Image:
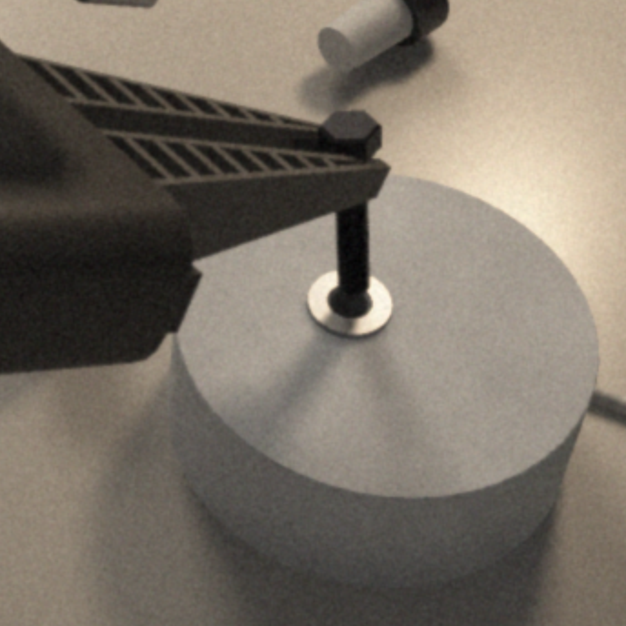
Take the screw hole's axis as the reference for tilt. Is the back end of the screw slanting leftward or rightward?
It slants leftward.

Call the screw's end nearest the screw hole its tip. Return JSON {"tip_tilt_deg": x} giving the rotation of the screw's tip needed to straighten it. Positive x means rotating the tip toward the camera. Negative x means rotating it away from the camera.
{"tip_tilt_deg": -9}

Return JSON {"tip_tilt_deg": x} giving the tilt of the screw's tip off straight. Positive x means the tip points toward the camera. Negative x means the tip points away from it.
{"tip_tilt_deg": 9}

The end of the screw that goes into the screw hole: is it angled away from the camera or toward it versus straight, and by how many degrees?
Toward the camera, 9°
